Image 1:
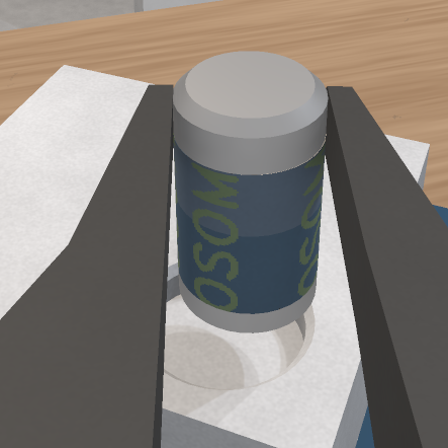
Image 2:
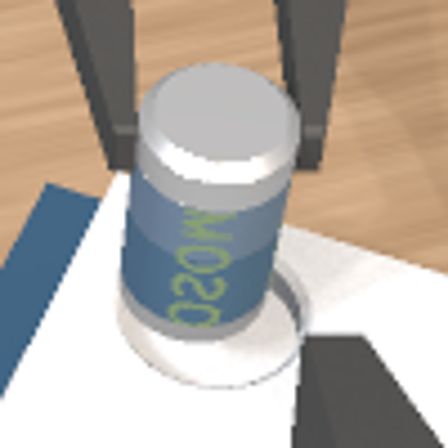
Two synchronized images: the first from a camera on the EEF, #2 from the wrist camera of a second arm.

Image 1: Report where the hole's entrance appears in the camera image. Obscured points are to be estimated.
(223, 316)

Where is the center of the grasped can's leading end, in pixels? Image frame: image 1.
(247, 290)

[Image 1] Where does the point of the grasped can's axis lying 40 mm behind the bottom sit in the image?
(249, 91)

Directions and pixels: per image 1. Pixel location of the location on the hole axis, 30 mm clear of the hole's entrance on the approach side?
(225, 178)

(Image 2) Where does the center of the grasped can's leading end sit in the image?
(191, 291)

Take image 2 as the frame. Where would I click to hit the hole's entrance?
(213, 308)

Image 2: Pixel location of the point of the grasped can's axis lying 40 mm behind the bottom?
(220, 119)

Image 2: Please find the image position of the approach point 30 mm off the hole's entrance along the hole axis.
(232, 185)

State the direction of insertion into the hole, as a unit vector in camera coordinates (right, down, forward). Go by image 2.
[0.00, 0.63, 0.78]

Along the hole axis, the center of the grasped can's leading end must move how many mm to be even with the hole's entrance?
5 mm

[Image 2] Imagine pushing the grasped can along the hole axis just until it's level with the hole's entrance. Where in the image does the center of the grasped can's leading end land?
(188, 312)

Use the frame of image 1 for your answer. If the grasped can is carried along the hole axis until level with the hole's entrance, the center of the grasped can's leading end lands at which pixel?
(246, 312)

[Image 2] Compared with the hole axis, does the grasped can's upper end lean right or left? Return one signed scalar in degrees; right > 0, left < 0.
1

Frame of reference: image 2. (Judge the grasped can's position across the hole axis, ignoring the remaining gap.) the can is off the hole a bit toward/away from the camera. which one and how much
toward, 1 mm

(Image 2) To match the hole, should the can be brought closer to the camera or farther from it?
Farther

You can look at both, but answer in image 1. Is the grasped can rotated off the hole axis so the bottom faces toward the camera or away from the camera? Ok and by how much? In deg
0°

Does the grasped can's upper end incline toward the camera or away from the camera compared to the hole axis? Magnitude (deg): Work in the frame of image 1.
0°
